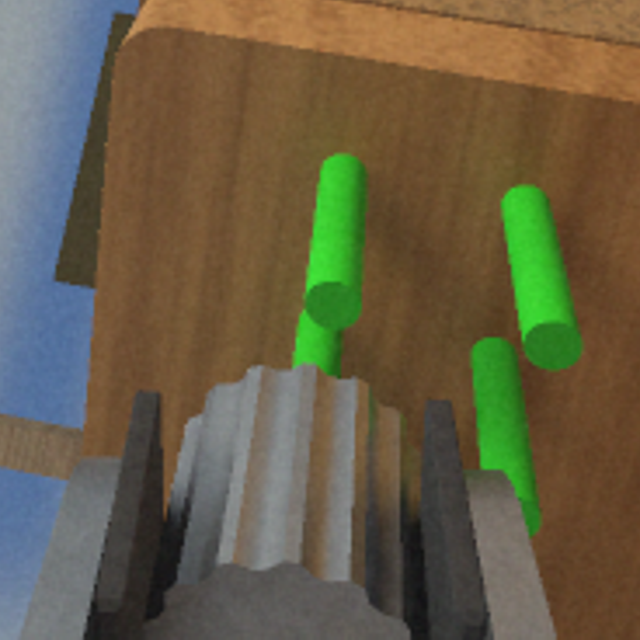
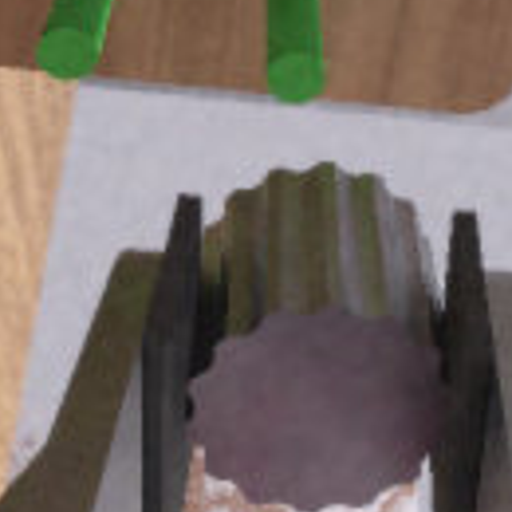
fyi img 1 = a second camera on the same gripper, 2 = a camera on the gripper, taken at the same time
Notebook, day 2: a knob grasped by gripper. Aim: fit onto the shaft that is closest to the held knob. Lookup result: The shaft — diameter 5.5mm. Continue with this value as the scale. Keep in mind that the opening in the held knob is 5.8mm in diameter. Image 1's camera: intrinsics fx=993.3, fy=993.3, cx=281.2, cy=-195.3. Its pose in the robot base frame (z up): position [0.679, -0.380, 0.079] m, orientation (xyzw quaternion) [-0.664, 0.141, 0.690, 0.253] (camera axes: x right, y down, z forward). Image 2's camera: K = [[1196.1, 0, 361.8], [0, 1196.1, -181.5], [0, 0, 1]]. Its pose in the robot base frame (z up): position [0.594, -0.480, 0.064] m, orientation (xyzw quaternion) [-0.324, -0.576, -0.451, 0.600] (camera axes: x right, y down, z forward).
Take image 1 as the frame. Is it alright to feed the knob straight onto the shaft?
Not yet. Move the knob 1 mm right and 3 mm away from the camera. Then guide it straight on.
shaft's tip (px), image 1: [332, 305]
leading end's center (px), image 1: [301, 462]
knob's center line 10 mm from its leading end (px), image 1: [288, 595]
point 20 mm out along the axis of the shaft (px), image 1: [316, 494]
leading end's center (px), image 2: [315, 259]
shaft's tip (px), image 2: [295, 78]
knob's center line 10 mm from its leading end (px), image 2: [319, 356]
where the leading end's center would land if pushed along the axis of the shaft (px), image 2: [306, 110]
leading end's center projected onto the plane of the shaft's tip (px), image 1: [321, 273]
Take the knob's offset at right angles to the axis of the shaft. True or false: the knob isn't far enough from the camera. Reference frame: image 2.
False
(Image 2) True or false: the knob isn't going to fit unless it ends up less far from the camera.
True
